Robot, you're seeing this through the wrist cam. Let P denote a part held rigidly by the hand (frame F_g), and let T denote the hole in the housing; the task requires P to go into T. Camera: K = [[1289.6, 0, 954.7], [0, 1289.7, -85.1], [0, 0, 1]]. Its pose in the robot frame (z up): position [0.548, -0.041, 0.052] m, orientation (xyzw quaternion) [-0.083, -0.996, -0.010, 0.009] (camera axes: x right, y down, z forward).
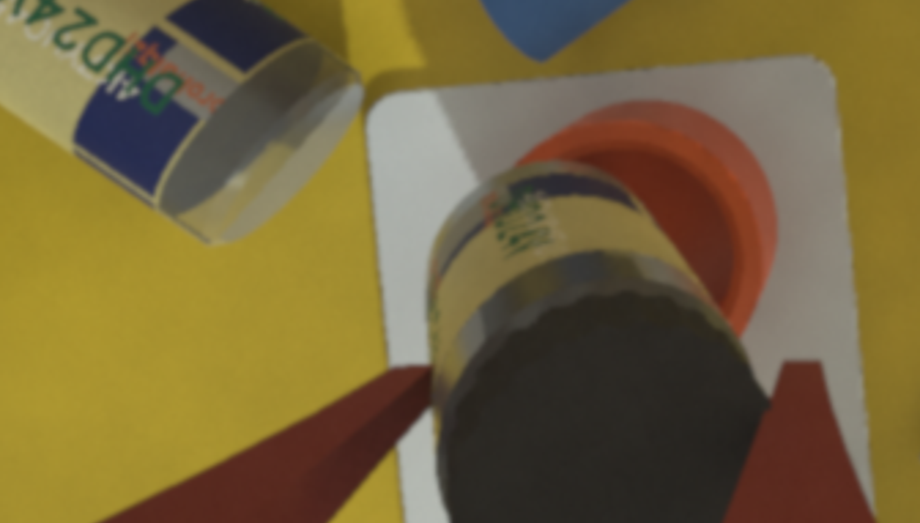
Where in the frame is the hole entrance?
(618, 262)
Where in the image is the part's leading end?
(544, 268)
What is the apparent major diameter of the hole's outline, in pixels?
226
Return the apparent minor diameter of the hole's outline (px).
222
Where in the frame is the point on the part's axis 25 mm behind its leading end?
(561, 314)
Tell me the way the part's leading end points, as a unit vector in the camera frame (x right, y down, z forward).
[-0.40, -0.03, 0.92]
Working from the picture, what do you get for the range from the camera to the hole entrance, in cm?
24.8 cm
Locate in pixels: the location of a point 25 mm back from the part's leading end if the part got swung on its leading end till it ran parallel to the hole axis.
(495, 316)
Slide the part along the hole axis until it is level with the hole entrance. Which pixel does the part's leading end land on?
(558, 254)
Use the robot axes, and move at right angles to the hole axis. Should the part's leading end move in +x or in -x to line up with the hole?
-x
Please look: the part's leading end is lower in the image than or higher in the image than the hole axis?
Higher
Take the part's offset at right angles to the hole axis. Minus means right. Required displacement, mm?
-11 mm
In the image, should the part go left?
No
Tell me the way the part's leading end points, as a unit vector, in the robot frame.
[0.37, -0.08, -0.93]
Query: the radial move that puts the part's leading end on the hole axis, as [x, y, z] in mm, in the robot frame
[-10.4, 3.3, 0.0]
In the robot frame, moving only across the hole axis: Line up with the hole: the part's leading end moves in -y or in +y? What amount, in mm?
3 mm +y
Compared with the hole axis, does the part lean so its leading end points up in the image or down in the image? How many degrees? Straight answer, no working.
1° up
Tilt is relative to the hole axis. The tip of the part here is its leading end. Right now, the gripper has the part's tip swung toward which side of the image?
Left
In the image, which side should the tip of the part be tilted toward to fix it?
Right
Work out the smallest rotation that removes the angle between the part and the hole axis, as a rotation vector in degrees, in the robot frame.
[4, 22, 0]
